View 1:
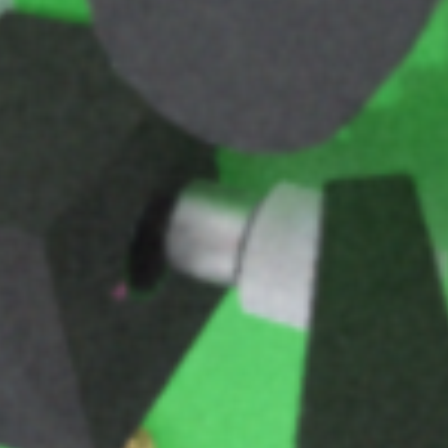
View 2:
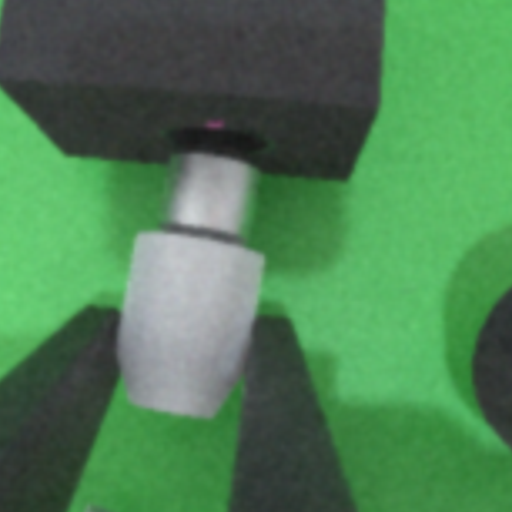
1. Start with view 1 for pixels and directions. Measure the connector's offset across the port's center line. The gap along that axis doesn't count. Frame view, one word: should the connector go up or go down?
down
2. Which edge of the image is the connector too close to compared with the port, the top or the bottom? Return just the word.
top
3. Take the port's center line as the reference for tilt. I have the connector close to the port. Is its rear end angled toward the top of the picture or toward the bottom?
Bottom
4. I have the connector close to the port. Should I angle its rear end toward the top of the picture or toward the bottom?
Top
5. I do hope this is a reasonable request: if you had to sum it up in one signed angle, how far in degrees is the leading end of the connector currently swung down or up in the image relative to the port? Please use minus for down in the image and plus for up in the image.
+3.1°
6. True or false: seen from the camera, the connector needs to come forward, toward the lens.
True
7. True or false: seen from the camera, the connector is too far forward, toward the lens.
False
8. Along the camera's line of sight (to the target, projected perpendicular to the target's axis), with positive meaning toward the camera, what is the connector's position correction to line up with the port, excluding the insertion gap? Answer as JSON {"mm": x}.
{"mm": 4.7}
